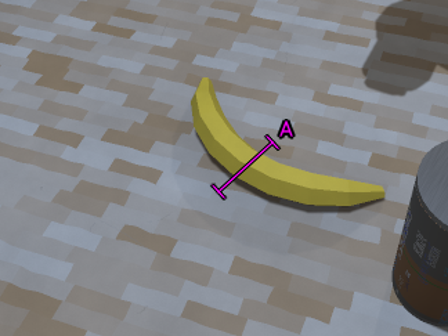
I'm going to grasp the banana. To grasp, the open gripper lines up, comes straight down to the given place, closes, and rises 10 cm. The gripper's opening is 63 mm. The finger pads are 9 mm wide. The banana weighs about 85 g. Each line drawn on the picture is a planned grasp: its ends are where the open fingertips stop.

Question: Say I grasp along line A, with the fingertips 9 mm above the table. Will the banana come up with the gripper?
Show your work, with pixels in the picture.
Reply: Open fingertips: [218, 191] and [272, 142]
Way in: clear.
The fingers overlap it by 16 mm from their tips.
Width at the pads: 29 mm
Once gripped, the pads press on it head-on.
Weight: about 85 g
Center of mass: [257, 155], 12 mm horizontally from the middle of where it's gripped
The pads can hold that.
Answer: Yes
